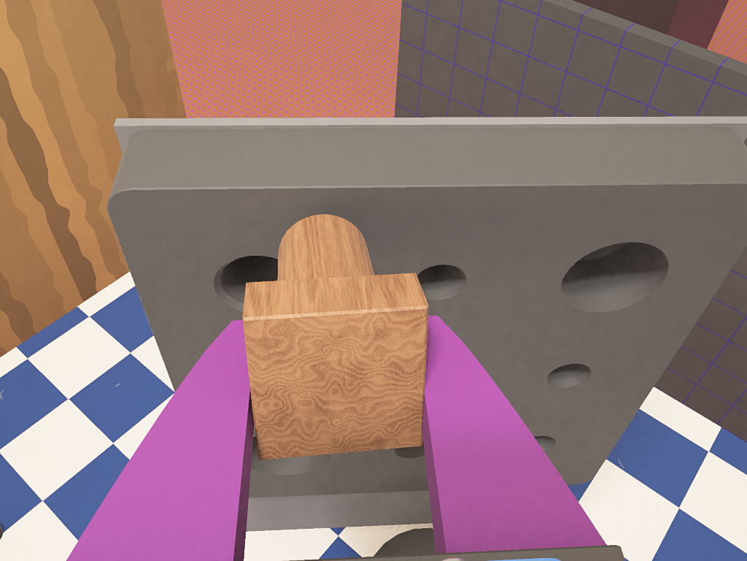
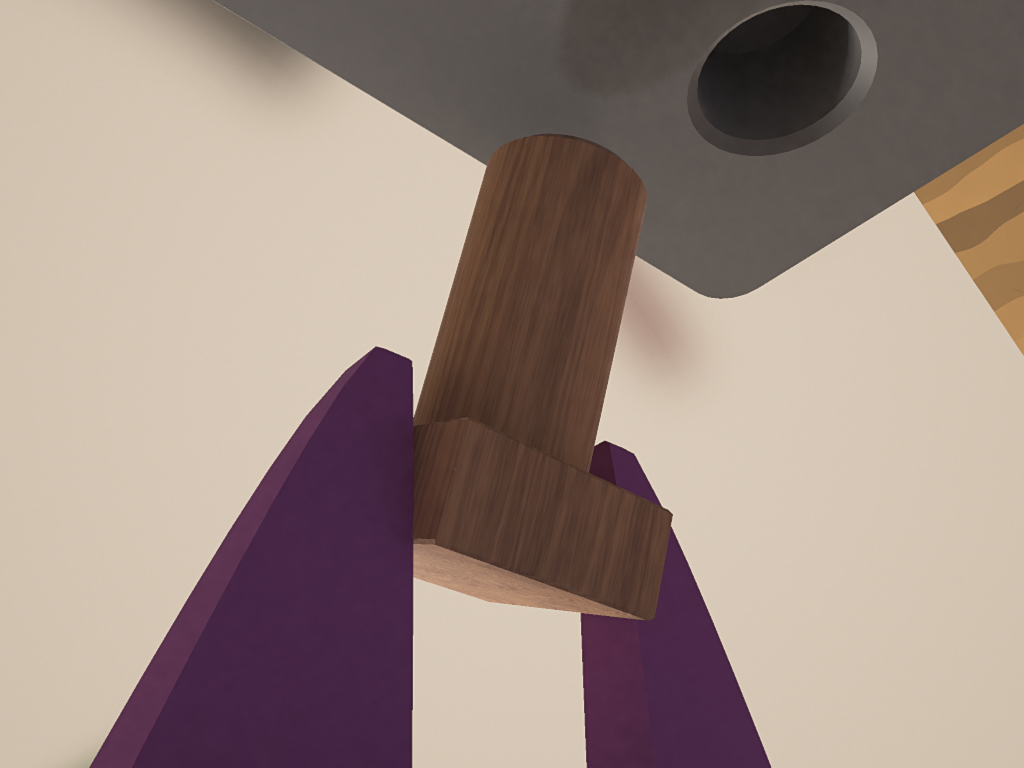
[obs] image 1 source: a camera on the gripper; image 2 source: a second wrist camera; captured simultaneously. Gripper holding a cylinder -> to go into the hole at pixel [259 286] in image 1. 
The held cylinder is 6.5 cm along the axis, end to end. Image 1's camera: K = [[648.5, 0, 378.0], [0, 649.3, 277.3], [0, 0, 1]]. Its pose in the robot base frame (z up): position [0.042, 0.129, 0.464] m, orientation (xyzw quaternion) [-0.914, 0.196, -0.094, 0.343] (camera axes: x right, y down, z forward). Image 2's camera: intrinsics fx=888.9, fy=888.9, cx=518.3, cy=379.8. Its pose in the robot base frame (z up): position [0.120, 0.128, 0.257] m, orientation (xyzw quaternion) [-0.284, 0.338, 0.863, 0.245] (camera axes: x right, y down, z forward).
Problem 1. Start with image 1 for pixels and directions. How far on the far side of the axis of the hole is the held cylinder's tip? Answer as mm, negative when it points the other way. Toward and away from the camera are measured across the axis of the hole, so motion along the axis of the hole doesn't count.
-30.5

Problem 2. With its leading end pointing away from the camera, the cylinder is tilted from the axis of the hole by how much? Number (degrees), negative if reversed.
21

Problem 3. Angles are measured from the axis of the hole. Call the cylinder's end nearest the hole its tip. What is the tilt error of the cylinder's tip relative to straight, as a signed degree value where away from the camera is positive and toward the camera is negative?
+21°

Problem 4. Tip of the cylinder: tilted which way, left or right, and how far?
2° to the left

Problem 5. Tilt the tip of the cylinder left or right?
Right
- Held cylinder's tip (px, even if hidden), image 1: (322, 253)
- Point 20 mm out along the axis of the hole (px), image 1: (255, 333)
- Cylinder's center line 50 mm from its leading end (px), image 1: (334, 346)
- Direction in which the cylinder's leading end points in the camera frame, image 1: [-0.13, -0.46, 0.88]
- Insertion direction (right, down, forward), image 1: [-0.06, -0.75, 0.66]
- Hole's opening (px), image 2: (780, 85)
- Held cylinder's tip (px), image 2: (568, 177)
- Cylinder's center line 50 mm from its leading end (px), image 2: (494, 471)
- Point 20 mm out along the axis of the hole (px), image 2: (808, 171)
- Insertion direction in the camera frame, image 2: [-0.05, -0.83, 0.55]
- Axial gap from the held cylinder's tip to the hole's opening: 12.2 mm
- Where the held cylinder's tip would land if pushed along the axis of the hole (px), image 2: (562, 126)
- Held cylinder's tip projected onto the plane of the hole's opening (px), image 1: (322, 224)
